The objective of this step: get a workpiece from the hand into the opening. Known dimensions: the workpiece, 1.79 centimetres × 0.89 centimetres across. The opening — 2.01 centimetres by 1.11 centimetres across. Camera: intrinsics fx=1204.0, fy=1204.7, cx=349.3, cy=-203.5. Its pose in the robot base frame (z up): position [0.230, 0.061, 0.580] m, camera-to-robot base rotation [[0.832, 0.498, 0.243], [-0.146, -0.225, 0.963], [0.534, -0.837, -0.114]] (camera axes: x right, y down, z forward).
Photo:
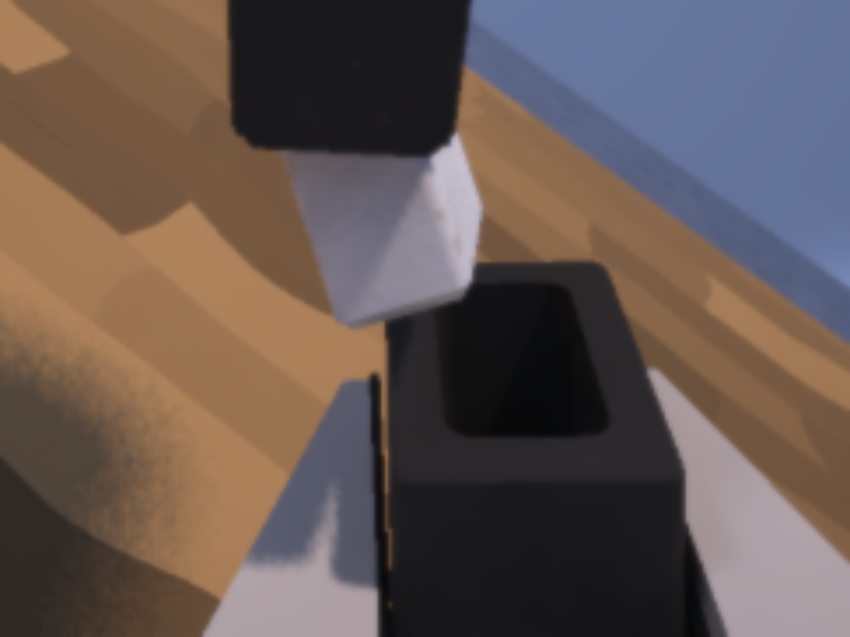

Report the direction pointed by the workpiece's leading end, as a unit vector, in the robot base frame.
[0.71, -0.35, -0.61]

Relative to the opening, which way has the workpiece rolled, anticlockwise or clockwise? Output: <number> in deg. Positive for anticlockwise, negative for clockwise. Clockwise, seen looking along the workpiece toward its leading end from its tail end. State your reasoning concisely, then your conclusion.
Across its leading end, its midline runs from (370, 284) to (469, 255)
Matched to the opening, that would run from (369, 286) to (469, 253)
So it's rolled about 6° clockwise
Answer: -6

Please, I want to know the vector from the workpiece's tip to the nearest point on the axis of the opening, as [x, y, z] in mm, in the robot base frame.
[6.6, 3.6, 3.7]

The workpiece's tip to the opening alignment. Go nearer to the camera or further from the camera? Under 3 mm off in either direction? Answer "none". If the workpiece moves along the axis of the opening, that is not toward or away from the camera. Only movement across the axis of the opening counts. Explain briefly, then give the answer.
Leading end at (419, 270), opening at (513, 351)
Gap along the axis ≈ 8.8 mm
Pushed straight in, it lands at (422, 390)
Its miss has a component of 42.0 px nearer to the camera
Scale that way ≈ 8.01 px/mm
Offset = 42.0 / 8.01 = 5.2 mm
Answer: Further

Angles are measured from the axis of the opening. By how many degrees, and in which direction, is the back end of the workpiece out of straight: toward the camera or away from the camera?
10°, away from the camera

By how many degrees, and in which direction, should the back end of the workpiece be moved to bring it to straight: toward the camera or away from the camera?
10°, toward the camera

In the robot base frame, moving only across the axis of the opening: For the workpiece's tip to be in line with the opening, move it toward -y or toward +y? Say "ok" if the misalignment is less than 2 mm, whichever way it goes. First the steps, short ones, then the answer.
Move to the right ≈ 6.5 mm, along [0.80, -0.23, 0.56]
Move further from the camera ≈ 5.2 mm, along [0.26, 0.96, 0.02]
y: 6.5 × -0.23 + 5.2 × 0.96 = 3.5 mm
Answer: +y

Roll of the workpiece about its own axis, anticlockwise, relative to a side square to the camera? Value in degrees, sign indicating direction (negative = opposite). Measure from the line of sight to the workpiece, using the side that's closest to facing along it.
-11
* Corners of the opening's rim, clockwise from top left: (431, 283), (567, 281), (616, 436), (445, 438)
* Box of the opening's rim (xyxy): [431, 281, 616, 438]
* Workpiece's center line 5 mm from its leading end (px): (396, 199)
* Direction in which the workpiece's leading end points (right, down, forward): [0.32, 0.94, -0.09]
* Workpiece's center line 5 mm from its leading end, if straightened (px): (418, 200)
